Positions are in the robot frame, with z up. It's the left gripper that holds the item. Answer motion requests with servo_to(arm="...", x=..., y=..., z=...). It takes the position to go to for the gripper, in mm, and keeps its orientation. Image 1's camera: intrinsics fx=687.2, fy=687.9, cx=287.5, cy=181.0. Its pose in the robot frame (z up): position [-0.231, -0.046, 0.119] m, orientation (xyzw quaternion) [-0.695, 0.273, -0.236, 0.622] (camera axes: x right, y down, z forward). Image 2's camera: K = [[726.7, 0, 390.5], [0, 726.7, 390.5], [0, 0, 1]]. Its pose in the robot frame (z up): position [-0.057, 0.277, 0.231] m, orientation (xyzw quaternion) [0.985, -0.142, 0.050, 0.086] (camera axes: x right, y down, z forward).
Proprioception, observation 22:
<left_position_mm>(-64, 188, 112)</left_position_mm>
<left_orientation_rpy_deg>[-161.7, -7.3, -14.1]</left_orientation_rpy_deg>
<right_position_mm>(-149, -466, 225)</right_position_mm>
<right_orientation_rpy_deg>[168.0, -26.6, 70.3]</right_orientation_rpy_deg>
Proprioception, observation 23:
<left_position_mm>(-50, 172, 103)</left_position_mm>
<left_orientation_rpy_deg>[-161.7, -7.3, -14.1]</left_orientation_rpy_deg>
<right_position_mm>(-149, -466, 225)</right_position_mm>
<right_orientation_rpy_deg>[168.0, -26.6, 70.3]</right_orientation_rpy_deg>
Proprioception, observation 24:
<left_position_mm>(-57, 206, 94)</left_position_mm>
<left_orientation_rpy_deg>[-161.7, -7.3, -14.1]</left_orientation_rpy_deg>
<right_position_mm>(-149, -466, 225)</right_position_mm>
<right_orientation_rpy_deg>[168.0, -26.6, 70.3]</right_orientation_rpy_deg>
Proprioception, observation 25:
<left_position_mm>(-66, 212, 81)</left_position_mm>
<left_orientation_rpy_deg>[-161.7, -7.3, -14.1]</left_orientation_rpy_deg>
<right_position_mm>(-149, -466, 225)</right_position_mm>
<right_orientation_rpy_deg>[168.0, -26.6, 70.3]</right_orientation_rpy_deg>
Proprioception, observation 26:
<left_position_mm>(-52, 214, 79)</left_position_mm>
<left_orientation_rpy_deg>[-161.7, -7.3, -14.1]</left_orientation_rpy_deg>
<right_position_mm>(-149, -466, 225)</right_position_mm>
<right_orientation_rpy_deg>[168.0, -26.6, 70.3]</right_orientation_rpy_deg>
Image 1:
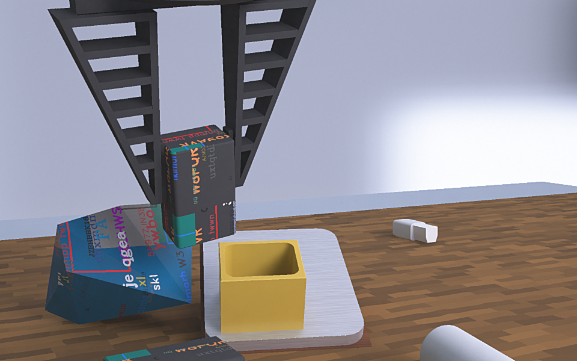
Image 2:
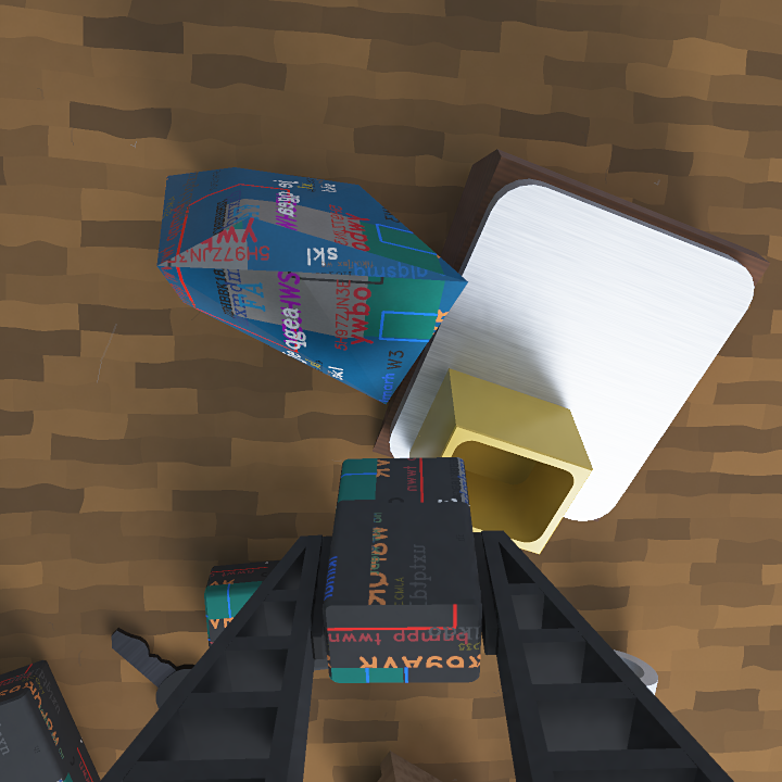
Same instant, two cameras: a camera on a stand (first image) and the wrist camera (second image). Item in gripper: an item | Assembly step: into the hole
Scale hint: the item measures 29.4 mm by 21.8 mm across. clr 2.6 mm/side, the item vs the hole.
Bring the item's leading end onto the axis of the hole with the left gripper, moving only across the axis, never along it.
servo_to(arm="left", x=-29, y=196, z=78)
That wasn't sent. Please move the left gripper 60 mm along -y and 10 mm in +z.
servo_to(arm="left", x=-52, y=154, z=89)
